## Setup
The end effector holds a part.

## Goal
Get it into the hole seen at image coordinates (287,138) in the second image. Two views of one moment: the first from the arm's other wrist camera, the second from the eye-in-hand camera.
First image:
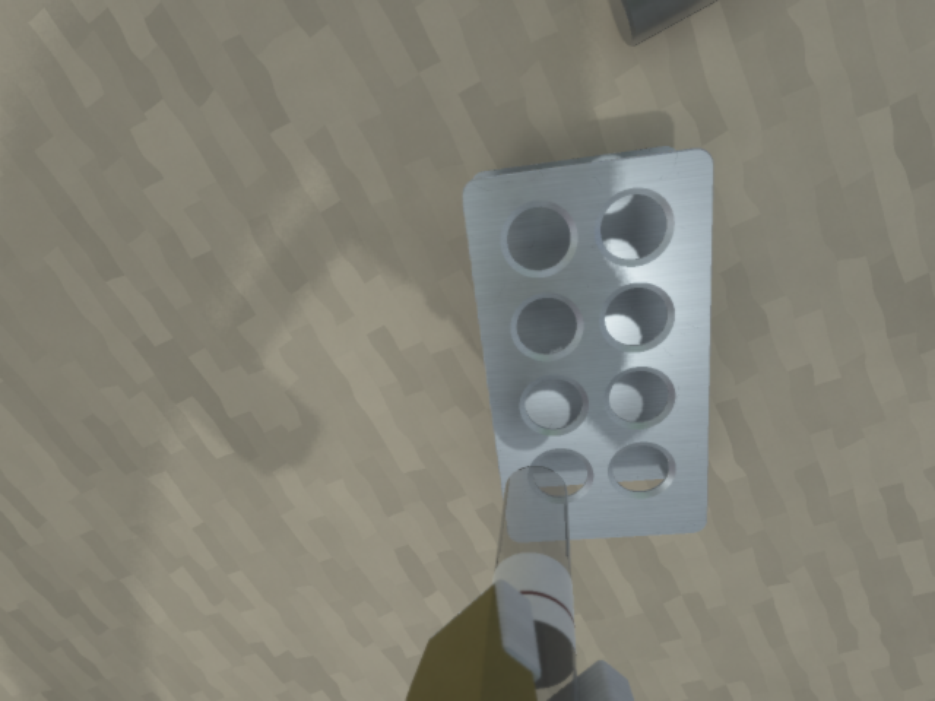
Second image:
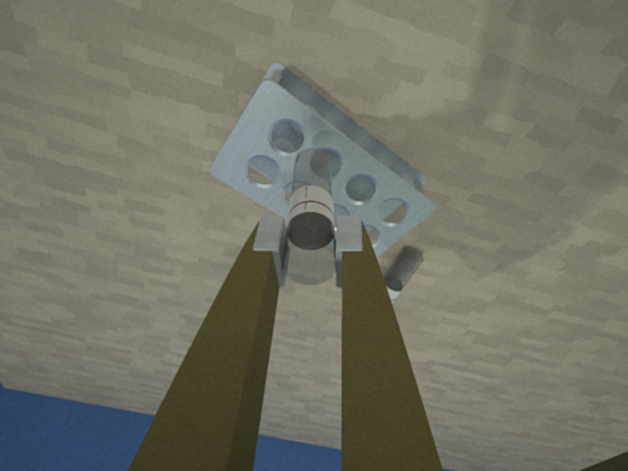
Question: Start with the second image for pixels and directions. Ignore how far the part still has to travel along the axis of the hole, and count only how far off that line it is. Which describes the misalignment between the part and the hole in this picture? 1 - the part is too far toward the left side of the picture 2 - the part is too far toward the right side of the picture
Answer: 2
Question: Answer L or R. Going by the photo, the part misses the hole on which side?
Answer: R
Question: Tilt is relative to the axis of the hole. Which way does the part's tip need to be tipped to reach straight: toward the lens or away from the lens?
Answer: Toward the lens, by 2°.
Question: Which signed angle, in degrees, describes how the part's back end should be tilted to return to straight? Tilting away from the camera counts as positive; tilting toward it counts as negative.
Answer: +2°
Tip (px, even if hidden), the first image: x=535, y=490
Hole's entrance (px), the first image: x=560, y=476
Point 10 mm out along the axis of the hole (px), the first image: x=562, y=494
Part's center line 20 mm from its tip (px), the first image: x=534, y=536
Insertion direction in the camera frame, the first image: [0.08, -0.36, 0.93]
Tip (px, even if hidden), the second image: x=312, y=164
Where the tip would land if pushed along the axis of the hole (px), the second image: x=315, y=141
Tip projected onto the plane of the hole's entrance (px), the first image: x=533, y=444
